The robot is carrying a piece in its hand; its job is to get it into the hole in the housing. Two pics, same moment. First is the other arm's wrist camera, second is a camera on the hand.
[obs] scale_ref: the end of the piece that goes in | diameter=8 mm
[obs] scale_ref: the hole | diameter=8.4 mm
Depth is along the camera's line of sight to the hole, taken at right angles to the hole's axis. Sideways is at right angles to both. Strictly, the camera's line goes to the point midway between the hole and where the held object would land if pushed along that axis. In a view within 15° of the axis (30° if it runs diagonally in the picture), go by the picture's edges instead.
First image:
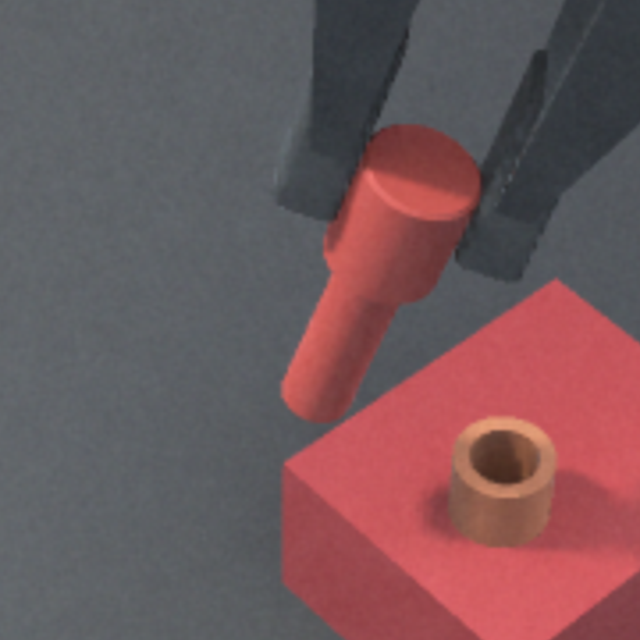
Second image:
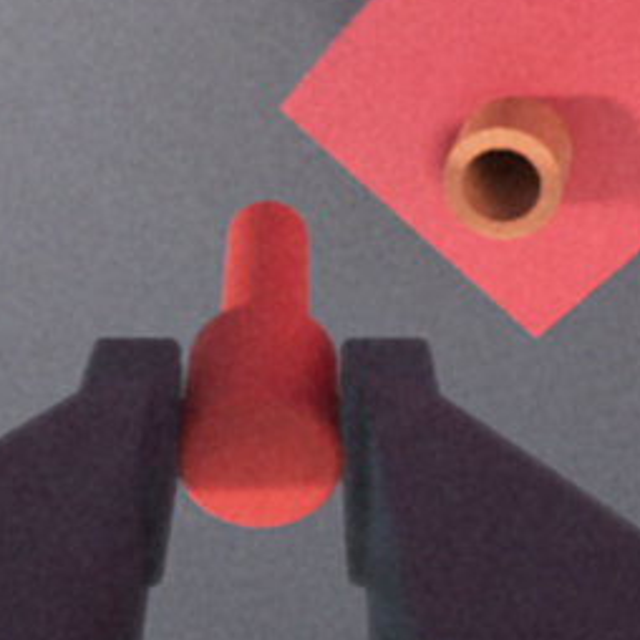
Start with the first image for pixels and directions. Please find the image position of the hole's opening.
(504, 456)
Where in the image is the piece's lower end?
(315, 394)
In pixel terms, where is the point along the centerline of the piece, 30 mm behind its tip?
(395, 227)
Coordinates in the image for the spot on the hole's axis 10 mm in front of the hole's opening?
(510, 401)
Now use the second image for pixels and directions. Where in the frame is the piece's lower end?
(267, 236)
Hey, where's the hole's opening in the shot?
(501, 185)
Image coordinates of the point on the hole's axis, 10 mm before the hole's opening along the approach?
(486, 225)
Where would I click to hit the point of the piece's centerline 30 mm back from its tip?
(261, 397)
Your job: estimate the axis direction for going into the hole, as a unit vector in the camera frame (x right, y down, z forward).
[0.27, -0.52, 0.81]
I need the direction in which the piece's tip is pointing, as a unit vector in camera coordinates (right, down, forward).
[0.00, -0.55, 0.83]
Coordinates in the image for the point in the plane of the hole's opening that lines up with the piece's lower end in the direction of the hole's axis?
(295, 193)
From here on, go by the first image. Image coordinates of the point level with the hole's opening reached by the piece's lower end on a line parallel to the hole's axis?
(314, 455)
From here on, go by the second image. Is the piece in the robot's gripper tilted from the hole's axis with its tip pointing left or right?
left
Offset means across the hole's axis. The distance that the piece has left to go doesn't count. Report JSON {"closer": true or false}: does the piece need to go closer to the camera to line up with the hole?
{"closer": true}
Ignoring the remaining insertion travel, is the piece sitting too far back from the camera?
Yes.
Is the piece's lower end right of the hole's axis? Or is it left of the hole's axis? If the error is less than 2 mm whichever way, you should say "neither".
left
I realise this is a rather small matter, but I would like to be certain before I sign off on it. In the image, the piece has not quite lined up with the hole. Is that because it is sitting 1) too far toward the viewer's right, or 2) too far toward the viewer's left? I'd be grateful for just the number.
2
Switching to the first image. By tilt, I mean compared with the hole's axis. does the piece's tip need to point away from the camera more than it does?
no
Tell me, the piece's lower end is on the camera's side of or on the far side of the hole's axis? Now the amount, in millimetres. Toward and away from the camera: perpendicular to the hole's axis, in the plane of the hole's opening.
camera's side, 2 mm
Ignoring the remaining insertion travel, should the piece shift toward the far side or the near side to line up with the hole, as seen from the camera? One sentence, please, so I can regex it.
It should shift toward the far side.
